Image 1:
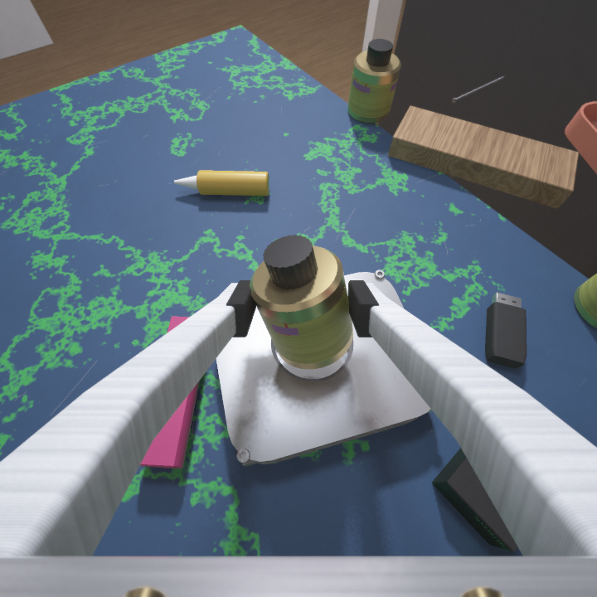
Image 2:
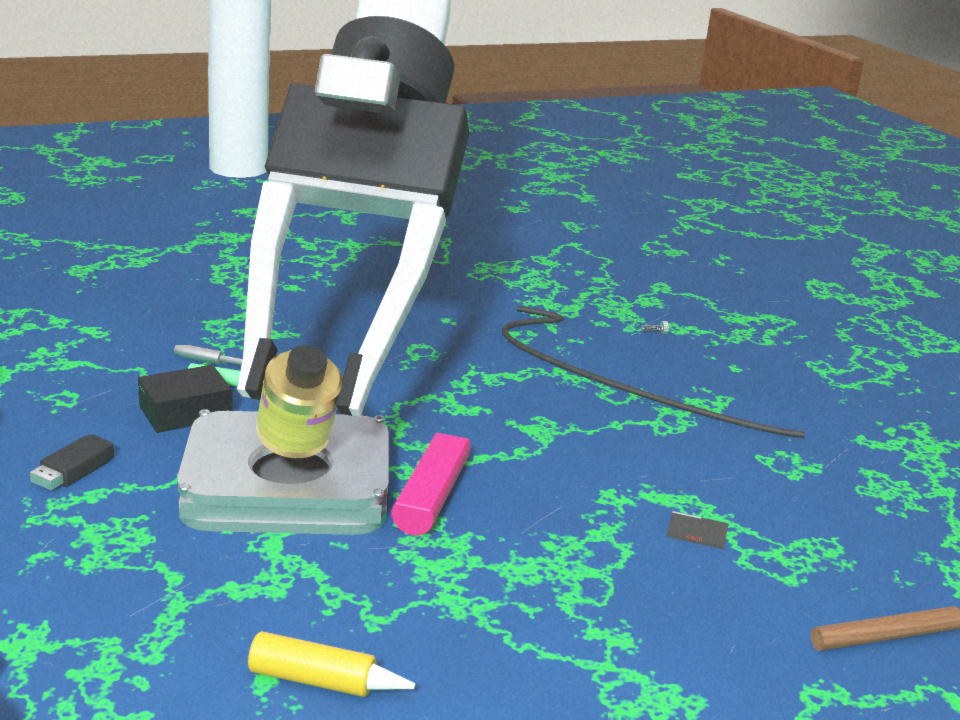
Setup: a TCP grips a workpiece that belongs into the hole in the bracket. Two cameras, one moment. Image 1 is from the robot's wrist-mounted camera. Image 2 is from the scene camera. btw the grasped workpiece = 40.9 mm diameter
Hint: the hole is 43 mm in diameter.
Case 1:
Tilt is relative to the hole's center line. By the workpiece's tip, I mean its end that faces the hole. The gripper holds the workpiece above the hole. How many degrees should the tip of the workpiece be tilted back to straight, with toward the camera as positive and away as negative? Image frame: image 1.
-13°
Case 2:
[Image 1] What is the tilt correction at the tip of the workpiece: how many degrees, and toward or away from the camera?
13° away from the camera
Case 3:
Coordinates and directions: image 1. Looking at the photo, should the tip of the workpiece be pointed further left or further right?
It should be pointed further left.
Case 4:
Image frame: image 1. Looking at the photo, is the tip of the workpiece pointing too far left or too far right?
It's pointing too far right.
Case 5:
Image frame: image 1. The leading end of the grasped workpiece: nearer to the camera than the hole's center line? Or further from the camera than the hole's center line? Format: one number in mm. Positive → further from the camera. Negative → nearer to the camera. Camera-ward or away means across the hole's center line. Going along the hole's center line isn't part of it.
-4
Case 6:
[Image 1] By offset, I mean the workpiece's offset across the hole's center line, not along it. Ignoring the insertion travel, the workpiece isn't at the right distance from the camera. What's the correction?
Move it farther from the camera.
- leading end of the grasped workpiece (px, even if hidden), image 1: x=314, y=337
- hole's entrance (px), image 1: x=312, y=340
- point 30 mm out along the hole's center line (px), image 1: x=314, y=317
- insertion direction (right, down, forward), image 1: [0.00, 0.49, 0.87]
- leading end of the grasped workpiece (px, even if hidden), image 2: x=293, y=432
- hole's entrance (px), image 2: x=290, y=460
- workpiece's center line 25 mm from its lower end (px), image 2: x=299, y=401
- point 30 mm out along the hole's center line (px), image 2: x=291, y=413
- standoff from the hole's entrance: 16 mm
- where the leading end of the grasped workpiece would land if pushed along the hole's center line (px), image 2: x=292, y=456
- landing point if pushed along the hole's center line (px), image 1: x=313, y=348
